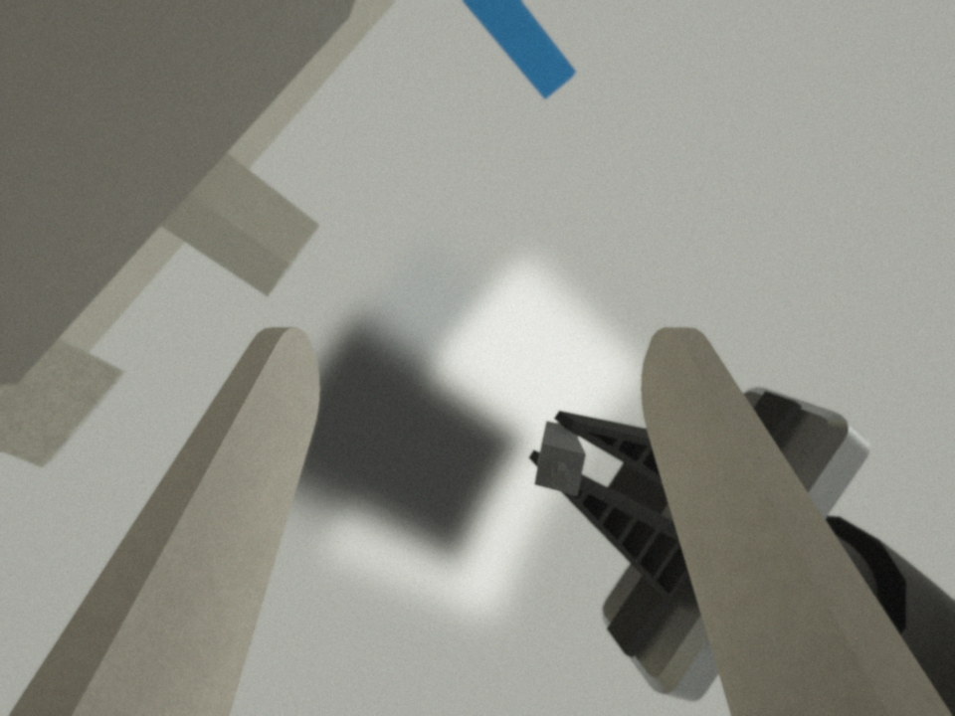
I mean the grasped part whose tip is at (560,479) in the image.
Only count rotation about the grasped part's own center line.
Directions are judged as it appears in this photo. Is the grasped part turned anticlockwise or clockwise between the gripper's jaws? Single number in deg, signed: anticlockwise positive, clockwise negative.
20
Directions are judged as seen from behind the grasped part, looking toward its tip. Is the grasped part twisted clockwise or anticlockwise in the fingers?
Clockwise
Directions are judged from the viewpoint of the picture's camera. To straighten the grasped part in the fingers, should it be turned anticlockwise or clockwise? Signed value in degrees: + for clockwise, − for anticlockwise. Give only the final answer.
20
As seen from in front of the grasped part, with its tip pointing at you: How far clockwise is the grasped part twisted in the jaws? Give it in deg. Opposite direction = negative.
-20
